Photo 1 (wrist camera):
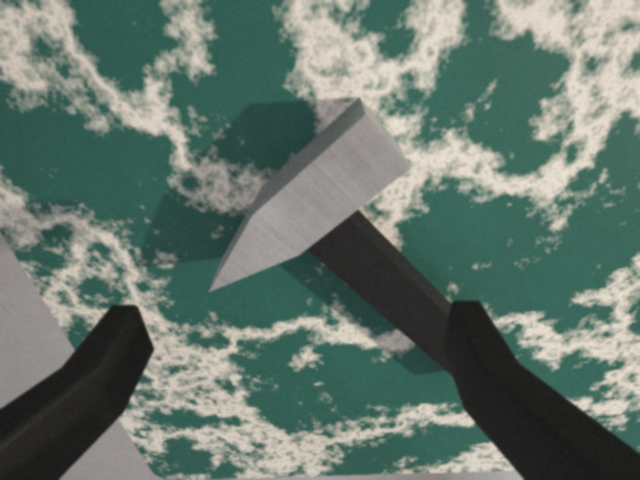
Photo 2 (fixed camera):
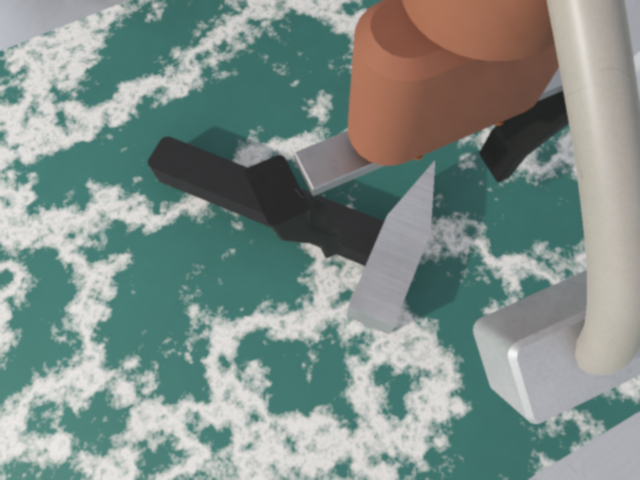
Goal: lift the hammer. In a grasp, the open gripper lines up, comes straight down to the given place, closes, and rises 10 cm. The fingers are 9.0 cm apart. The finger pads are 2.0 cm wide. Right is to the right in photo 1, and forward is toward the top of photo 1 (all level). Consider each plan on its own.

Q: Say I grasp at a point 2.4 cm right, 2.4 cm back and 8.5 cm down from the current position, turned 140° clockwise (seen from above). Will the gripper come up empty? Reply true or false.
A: false

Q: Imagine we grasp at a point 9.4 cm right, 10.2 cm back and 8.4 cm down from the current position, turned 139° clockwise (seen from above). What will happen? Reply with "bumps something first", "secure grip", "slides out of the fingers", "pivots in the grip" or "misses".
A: pivots in the grip

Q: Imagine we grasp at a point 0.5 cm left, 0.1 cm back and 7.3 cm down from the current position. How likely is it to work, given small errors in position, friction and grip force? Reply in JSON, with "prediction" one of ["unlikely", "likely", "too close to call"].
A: {"prediction": "too close to call"}

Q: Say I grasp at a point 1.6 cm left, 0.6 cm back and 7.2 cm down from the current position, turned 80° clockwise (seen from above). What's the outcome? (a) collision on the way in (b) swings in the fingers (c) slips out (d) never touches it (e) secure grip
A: e
